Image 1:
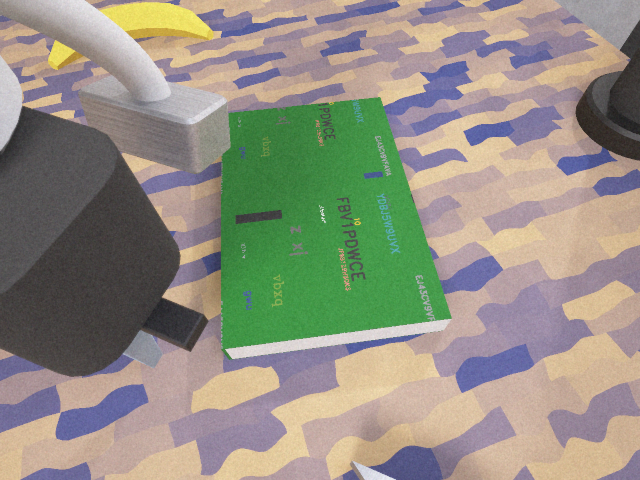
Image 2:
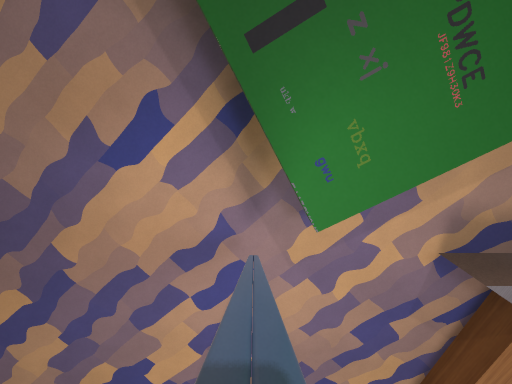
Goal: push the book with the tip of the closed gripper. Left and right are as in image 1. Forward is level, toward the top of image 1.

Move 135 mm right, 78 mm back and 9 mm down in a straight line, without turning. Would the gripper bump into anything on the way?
Yes
